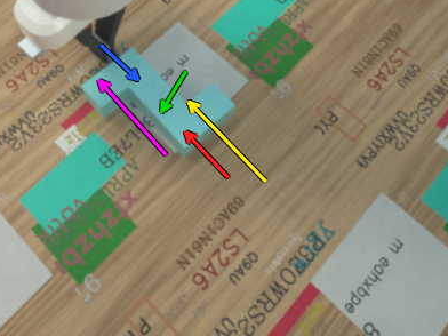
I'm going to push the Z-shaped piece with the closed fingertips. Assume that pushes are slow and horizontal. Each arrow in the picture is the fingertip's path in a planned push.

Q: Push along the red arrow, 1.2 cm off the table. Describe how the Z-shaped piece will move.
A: It slides along with almost no turn.
